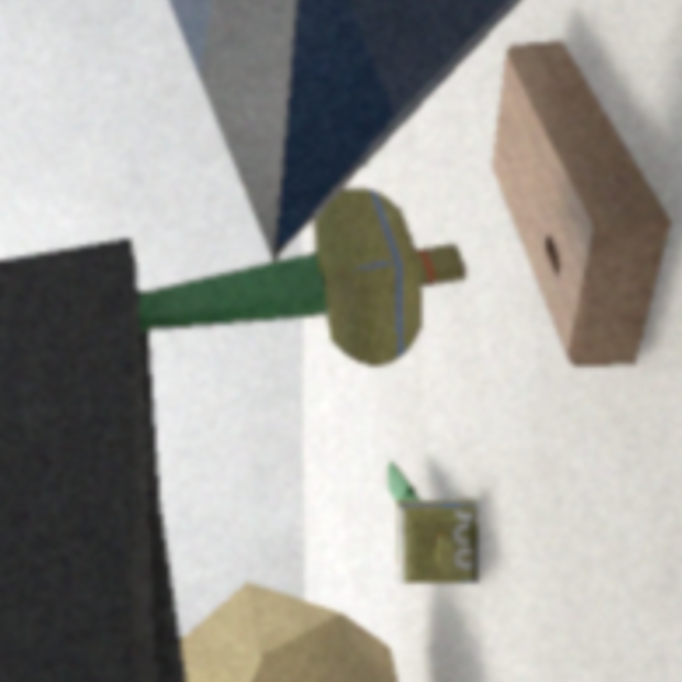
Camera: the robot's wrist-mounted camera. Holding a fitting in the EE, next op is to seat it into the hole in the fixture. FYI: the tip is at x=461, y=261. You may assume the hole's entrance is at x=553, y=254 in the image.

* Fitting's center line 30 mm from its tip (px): x=194, y=303
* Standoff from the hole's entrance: 9.1 mm
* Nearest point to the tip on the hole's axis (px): x=465, y=258
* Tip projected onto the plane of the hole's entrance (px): x=547, y=256
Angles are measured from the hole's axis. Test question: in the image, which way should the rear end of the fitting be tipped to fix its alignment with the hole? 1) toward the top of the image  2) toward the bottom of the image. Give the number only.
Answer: 1
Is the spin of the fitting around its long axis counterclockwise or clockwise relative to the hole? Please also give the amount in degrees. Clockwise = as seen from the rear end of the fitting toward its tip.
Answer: Hard to tell from this view: somewhere between 31° clockwise and 1° counterclockwise. A closer look or another angle would help.
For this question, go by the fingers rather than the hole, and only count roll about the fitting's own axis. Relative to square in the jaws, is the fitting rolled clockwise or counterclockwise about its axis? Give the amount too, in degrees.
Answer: Hard to tell from this view: probably between 5° clockwise and 27° counterclockwise. A closer look or another angle would help.
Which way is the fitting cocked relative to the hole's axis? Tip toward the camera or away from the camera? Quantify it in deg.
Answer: Away, 1°
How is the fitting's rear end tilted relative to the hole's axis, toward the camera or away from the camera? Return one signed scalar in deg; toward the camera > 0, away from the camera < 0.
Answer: 1
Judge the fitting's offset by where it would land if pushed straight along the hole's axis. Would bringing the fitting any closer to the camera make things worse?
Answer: No
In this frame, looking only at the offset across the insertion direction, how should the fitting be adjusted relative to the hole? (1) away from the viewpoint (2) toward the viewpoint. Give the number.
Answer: 2
